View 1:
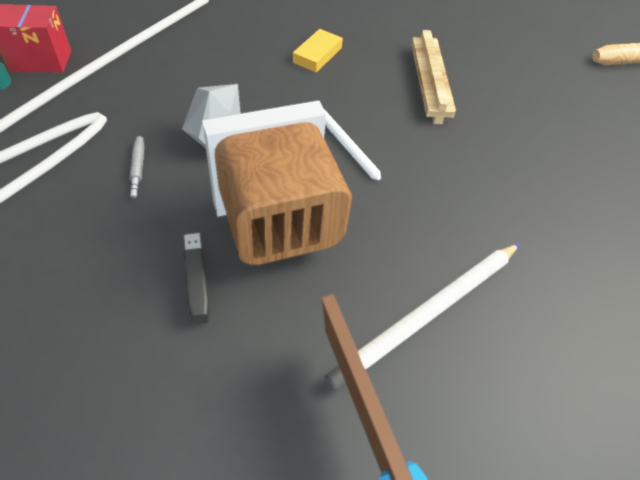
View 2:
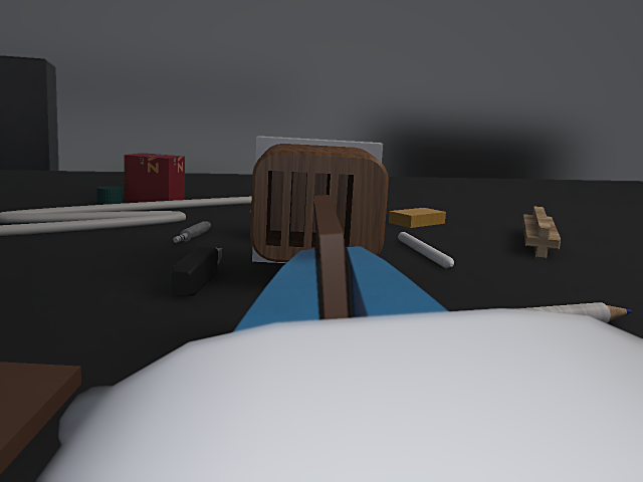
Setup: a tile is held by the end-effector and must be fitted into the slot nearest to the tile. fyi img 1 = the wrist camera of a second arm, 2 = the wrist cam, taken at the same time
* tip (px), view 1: (329, 313)
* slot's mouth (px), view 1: (297, 230)
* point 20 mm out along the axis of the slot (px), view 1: (309, 261)
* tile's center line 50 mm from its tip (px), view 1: (371, 416)
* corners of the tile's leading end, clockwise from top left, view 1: (321, 297), (333, 293), (335, 327), (325, 331)
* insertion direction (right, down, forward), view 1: [-0.33, -0.77, 0.55]
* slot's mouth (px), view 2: (320, 211)
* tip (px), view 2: (323, 239)
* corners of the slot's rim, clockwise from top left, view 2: (315, 172), (330, 173), (326, 248), (311, 247)
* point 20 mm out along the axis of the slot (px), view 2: (322, 219)
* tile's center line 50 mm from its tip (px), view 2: (329, 269)
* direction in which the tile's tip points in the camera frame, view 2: [-0.03, -0.17, 0.99]
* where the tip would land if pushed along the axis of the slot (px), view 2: (320, 215)
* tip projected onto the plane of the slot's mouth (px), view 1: (296, 232)

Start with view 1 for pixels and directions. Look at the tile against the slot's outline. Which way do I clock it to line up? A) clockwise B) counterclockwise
A

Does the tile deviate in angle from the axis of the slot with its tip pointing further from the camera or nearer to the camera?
further

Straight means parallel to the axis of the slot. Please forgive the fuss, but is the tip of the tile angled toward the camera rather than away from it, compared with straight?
No

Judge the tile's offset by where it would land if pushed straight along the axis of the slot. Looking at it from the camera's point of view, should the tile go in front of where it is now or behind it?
front

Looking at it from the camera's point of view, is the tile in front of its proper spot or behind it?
behind
